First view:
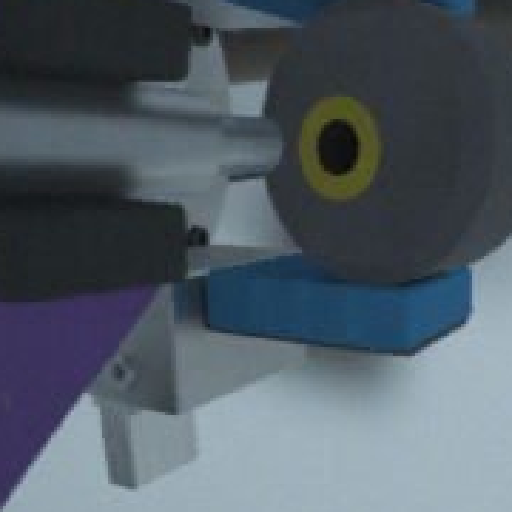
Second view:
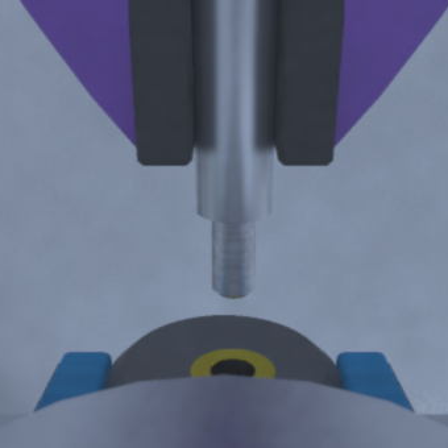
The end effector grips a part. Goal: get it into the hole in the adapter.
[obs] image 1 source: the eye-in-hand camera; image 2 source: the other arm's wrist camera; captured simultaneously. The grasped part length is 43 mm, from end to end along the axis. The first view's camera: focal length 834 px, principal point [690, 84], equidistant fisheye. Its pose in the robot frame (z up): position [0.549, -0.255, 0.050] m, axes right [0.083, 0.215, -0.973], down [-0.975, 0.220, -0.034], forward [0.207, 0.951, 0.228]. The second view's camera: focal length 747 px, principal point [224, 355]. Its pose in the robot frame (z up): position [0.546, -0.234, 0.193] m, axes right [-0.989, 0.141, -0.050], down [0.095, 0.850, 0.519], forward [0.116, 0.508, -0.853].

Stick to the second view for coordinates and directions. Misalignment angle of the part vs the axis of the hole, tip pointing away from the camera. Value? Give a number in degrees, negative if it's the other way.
0

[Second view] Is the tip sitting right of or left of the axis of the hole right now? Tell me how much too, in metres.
0.000 m

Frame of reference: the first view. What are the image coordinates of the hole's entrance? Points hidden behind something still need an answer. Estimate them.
[338, 147]

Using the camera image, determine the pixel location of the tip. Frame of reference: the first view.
[267, 145]

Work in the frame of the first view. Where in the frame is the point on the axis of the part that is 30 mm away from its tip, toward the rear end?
[8, 135]

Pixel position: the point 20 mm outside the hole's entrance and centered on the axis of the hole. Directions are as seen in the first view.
[210, 143]

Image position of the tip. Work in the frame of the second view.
[233, 291]

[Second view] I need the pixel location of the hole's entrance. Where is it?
[232, 370]

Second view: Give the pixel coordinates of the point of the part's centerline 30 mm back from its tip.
[235, 38]

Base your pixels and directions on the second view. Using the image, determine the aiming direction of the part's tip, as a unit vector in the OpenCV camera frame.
[0.00, 0.85, 0.52]

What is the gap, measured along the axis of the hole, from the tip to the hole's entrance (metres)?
0.012 m

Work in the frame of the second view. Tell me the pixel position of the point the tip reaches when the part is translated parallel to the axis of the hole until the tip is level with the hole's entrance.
[232, 370]

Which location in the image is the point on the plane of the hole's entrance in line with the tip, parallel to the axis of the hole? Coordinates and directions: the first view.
[338, 147]
